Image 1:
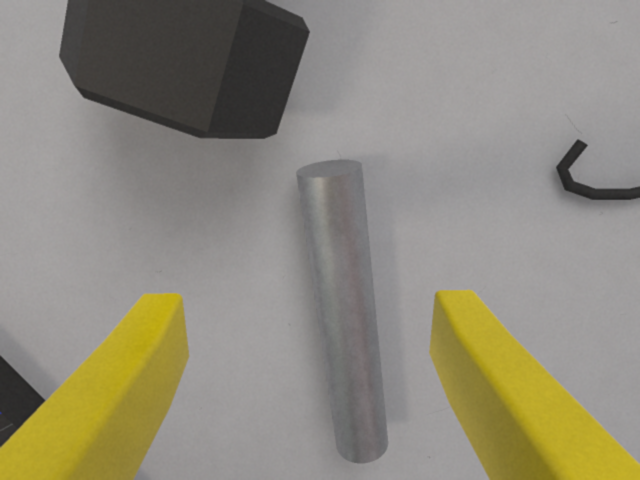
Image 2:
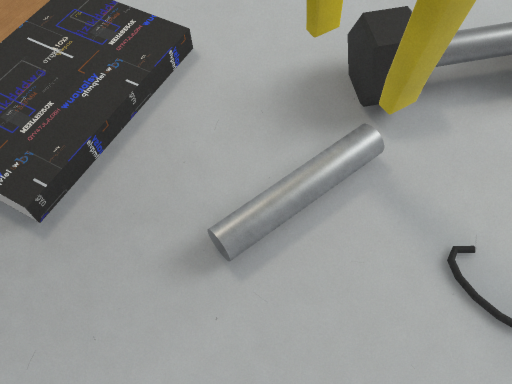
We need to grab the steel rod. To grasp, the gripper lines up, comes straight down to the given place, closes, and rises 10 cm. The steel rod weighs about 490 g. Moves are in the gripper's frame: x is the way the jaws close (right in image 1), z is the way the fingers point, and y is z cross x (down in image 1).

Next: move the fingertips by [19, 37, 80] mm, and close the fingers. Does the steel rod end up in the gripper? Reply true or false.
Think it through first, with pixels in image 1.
Open fingertips: [283, 300] and [425, 298]
Their height above the table: 9 mm
Way in: clear.
The fingers overlap it by 16 mm from their tips.
Width at the pads: 25 mm
Once gripped, the pads press on it head-on.
Weight: about 490 g
Center of mass: [347, 321], 9 mm horizontally from the middle of where it's gripped
The pads can hold that.
Answer: true
